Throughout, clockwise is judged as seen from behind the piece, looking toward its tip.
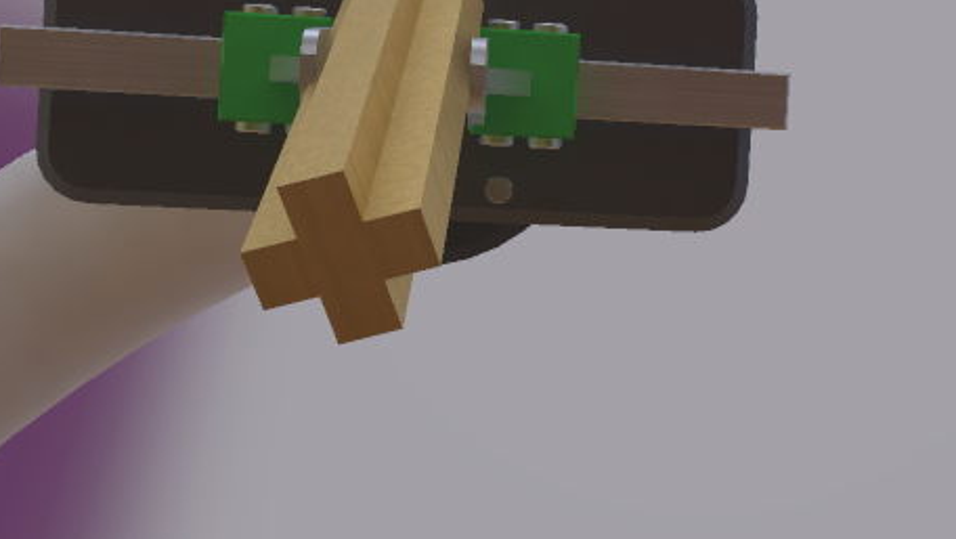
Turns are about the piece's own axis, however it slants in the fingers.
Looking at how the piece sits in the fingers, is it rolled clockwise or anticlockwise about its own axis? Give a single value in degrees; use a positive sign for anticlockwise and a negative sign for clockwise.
-20
